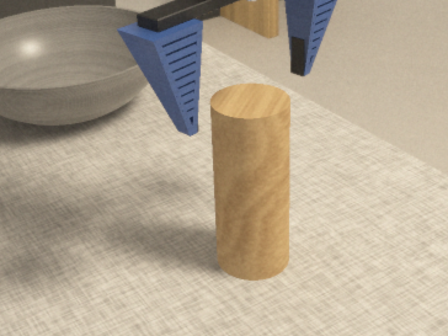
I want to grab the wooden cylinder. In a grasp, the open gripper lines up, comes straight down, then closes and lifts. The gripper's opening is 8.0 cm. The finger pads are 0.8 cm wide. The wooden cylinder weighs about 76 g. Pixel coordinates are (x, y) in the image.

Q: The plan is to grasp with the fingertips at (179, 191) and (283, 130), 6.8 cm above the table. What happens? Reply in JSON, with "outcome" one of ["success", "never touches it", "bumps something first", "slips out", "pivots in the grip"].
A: {"outcome": "success"}
